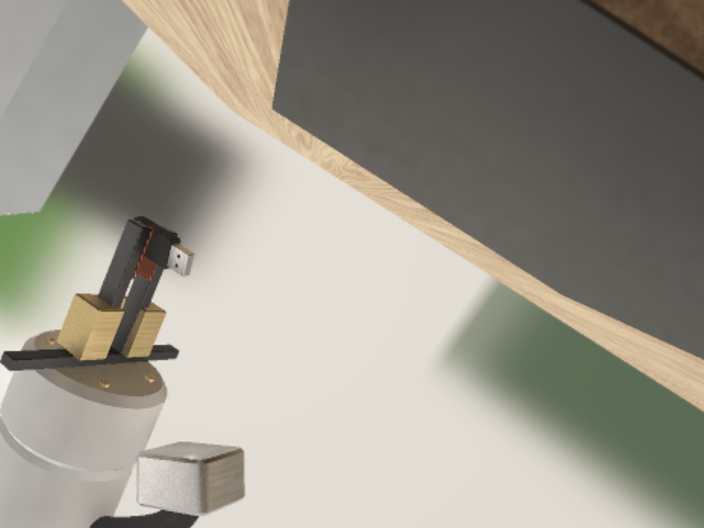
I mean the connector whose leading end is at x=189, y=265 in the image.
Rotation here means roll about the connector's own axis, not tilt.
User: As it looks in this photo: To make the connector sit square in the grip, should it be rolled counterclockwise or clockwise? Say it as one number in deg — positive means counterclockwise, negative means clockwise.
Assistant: -17.1
